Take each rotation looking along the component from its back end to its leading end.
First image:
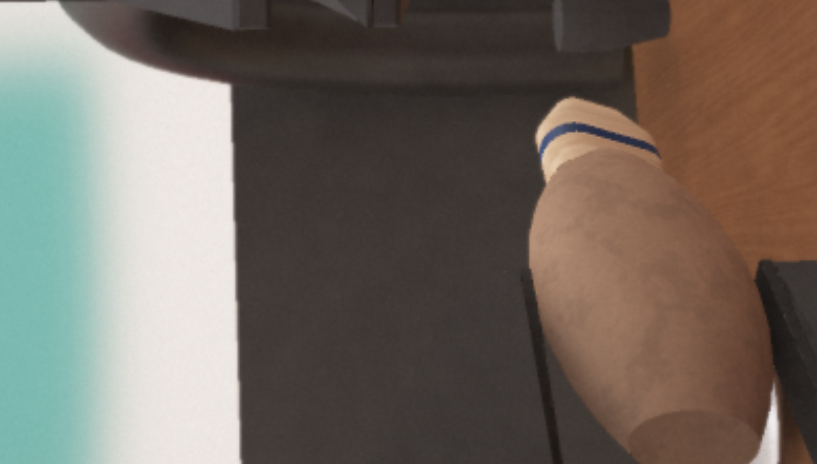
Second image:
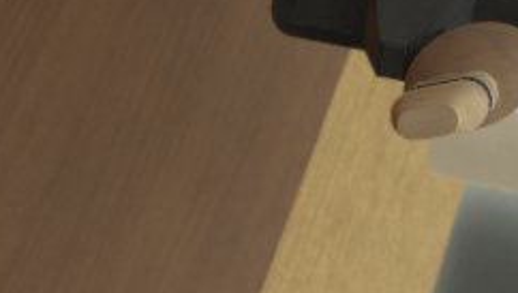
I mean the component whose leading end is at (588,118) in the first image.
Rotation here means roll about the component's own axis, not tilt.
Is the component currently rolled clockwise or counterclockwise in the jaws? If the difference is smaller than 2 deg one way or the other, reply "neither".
clockwise

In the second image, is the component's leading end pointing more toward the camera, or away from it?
toward
